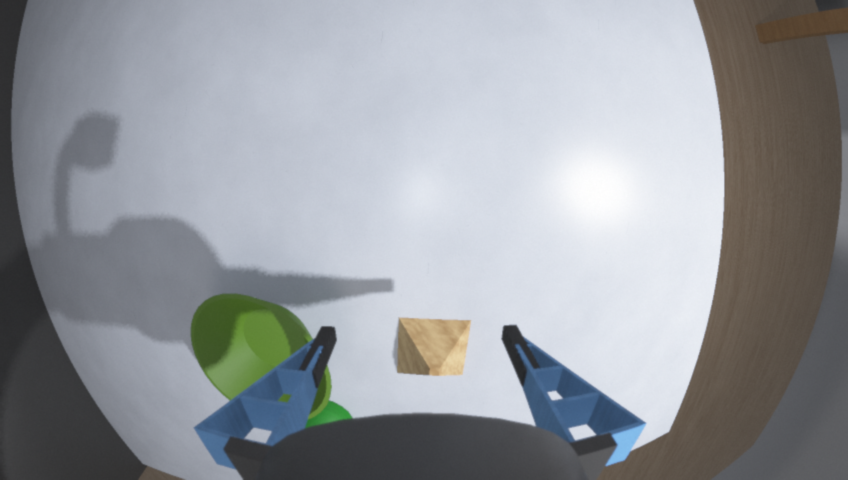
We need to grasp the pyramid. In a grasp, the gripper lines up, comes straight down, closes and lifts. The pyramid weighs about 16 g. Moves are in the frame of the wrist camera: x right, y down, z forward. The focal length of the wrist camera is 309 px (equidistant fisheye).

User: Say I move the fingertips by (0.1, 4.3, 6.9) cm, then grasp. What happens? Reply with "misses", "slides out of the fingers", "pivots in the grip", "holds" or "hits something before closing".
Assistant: slides out of the fingers

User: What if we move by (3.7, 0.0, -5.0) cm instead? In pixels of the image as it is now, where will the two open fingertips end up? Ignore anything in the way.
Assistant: (411, 384) and (628, 361)

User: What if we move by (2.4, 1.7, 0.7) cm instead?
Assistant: (389, 364) and (541, 356)
